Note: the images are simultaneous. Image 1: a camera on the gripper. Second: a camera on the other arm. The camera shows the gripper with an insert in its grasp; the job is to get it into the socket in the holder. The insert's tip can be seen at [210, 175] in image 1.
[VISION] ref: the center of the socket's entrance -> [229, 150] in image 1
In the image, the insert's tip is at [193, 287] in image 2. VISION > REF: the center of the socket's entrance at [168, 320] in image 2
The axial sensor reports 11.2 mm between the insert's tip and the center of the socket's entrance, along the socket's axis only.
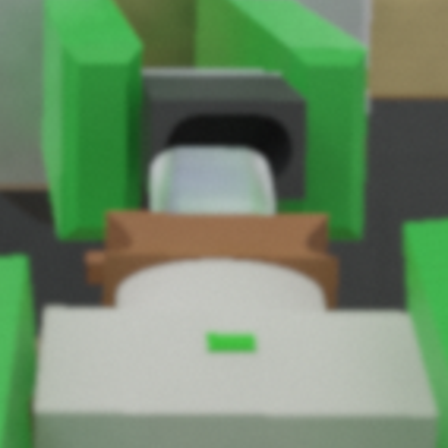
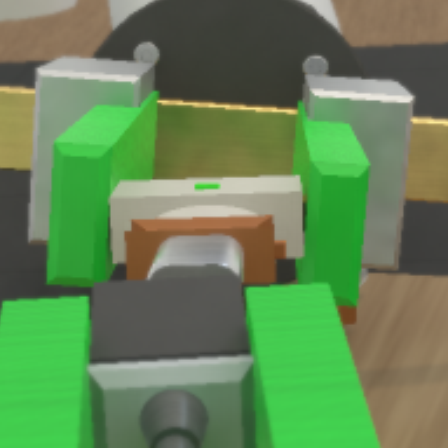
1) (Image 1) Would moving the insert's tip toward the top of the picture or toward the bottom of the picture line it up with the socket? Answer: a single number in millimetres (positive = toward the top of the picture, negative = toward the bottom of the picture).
+1
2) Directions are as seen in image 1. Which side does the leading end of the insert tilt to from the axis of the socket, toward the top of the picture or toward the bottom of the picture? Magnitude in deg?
10 degrees up
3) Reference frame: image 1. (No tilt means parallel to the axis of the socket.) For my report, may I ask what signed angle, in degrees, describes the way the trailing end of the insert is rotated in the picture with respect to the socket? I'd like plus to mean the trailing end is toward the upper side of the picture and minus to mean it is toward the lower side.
-10°
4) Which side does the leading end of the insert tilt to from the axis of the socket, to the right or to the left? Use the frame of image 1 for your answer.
Right
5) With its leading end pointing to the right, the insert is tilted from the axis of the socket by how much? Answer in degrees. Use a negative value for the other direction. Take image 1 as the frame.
+4
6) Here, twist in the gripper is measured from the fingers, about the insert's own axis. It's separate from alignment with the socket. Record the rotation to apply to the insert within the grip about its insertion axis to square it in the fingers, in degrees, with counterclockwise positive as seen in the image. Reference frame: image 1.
+6°
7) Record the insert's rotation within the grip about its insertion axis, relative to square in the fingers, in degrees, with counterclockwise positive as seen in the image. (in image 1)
-6°
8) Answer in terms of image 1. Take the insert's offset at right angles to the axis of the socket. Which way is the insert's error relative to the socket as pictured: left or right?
Left
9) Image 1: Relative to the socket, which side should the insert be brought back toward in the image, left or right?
Right
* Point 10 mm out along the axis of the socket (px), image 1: [241, 166]
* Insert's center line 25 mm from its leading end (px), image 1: [218, 279]
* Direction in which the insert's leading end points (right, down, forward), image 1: [-0.06, -0.35, 0.94]
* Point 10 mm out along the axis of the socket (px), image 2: [166, 287]
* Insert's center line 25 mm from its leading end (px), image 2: [202, 249]
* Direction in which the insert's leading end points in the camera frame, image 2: [-0.01, 0.19, -0.98]
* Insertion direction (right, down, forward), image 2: [0.07, 0.36, -0.93]
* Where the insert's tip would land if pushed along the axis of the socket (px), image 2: [197, 325]
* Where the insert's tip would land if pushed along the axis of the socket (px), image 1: [198, 156]
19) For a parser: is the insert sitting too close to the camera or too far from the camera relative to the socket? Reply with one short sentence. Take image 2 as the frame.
It is too far from the camera.
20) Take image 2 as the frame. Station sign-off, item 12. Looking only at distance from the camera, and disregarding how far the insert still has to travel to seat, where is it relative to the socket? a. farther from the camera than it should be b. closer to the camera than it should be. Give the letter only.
a
